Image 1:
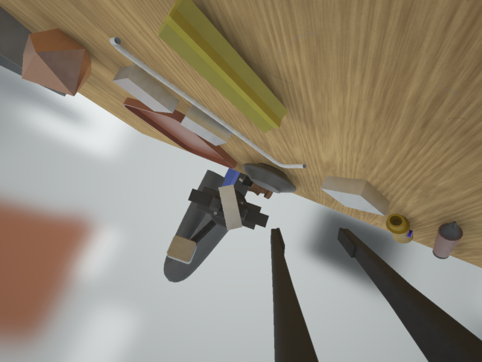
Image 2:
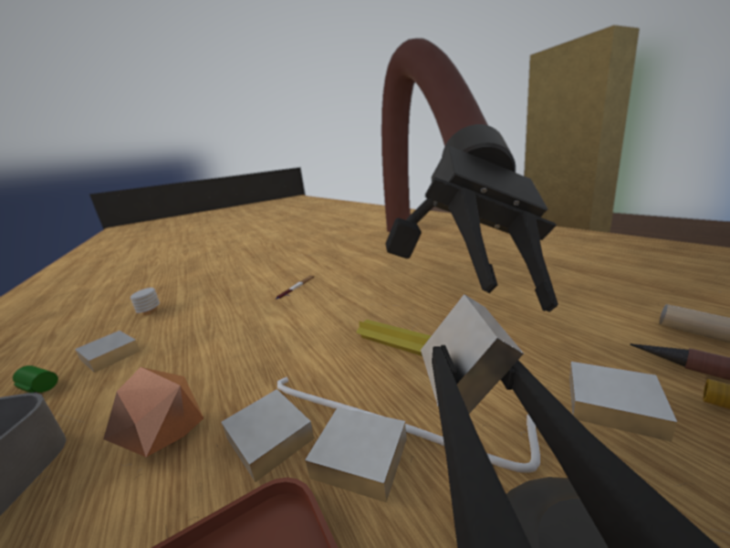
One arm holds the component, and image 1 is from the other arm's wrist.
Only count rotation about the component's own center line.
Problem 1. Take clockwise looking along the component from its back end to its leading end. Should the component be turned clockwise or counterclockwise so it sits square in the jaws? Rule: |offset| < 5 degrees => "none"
Counterclockwise

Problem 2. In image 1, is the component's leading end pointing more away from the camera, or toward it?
Toward

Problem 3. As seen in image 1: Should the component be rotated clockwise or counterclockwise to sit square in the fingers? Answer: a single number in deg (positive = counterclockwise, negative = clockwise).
-32

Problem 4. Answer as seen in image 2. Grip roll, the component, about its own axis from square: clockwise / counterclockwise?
Clockwise
